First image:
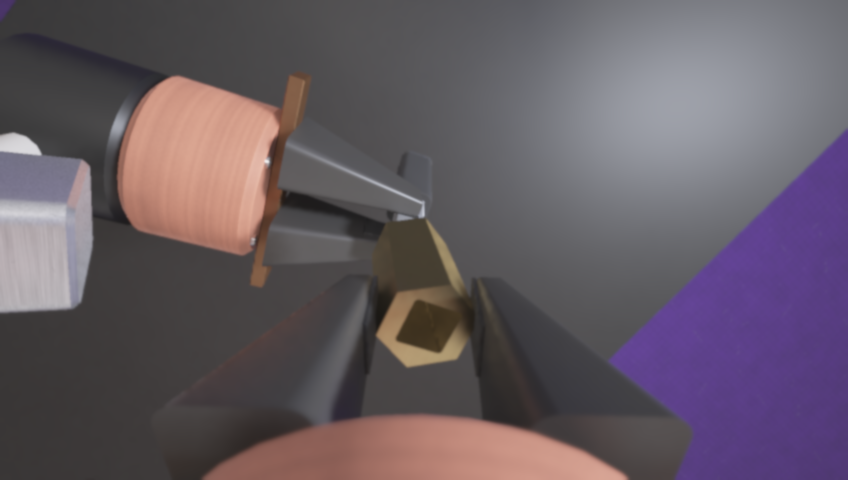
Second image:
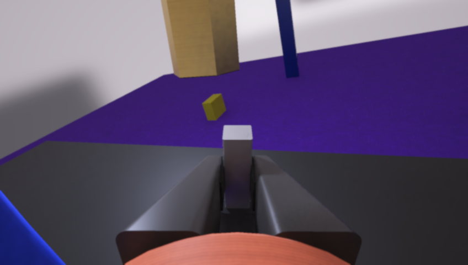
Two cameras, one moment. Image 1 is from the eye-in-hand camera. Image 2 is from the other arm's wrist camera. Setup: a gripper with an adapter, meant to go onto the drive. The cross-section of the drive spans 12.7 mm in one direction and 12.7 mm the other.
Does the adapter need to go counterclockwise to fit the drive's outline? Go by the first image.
Yes
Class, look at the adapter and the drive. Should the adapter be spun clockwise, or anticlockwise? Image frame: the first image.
anticlockwise
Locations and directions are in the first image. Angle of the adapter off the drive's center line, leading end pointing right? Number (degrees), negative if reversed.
-9
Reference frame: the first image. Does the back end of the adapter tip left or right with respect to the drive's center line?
right
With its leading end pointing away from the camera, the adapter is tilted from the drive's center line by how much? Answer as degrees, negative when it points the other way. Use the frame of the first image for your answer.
3
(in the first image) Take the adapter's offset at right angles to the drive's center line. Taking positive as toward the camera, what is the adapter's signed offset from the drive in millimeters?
+11.8 mm
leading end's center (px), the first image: (409,249)
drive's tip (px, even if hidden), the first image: (404,244)
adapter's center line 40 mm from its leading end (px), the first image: (425,314)
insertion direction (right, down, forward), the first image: [0.01, -0.43, 0.90]
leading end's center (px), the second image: (206,72)
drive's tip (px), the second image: (237,132)
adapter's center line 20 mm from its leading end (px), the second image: (198,14)
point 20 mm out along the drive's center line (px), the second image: (237,88)
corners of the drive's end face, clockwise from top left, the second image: (223,125), (251,125), (252,139), (222,139)
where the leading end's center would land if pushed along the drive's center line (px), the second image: (210,132)
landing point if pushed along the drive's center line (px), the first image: (412,219)
